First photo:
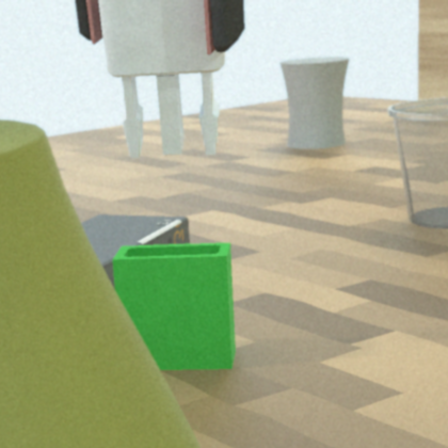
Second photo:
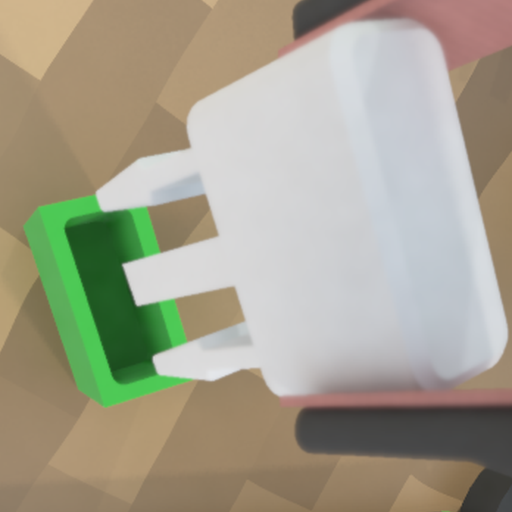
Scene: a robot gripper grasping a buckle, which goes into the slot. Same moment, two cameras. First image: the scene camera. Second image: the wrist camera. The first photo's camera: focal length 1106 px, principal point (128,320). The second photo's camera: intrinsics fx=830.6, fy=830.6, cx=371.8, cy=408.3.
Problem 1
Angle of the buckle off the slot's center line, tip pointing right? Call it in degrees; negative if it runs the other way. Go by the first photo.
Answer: +1

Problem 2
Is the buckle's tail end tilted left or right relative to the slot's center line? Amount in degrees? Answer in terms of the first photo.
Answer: Left, 1 degree

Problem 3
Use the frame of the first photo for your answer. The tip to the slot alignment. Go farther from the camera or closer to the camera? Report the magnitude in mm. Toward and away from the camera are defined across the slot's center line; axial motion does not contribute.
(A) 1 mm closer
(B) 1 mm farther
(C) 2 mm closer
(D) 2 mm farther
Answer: B

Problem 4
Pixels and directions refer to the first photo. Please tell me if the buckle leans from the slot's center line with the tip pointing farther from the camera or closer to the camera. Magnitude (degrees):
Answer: Farther, 18 degrees

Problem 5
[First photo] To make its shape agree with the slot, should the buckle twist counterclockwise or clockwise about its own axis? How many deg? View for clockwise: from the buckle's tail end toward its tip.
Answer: Clockwise, 1 degree

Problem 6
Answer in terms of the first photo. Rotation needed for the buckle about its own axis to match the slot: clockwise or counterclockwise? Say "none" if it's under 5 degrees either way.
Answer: none

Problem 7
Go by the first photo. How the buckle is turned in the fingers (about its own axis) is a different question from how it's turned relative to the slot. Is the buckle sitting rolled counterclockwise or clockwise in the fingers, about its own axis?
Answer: Counterclockwise

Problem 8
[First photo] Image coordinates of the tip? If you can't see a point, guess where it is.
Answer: (173,148)

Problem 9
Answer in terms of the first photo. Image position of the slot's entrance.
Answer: (172,250)

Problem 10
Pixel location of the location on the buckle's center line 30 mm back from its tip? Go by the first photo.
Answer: (162,18)

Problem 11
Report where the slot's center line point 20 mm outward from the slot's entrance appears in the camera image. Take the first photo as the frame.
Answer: (167,165)

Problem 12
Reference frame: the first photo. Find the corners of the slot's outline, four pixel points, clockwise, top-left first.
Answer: (128,247), (221,244), (218,253), (122,257)

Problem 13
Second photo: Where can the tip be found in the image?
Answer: (160,275)

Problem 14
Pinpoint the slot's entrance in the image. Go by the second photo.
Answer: (122,297)

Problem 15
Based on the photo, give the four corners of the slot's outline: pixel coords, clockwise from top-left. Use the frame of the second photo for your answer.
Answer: (60,219), (129,204), (179,368), (115,387)

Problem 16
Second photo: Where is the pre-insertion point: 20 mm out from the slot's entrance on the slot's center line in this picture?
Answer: (154,295)

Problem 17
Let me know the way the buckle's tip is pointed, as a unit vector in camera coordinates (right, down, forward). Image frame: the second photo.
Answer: [-0.68, 0.01, 0.73]

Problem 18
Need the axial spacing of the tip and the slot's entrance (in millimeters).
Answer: 24 mm

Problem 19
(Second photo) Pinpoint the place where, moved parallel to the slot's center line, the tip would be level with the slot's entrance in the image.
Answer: (120,282)

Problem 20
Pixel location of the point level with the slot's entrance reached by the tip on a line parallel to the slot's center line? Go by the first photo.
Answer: (180,251)

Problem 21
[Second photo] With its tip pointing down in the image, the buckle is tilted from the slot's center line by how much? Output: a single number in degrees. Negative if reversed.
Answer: +5
